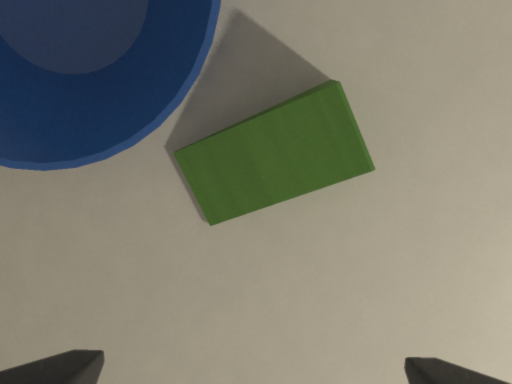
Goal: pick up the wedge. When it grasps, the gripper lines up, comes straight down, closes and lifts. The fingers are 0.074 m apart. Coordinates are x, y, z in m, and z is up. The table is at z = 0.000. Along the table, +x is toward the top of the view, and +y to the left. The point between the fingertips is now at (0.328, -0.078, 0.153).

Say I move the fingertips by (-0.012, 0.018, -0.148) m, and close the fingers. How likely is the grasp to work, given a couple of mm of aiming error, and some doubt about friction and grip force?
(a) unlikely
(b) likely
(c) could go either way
a
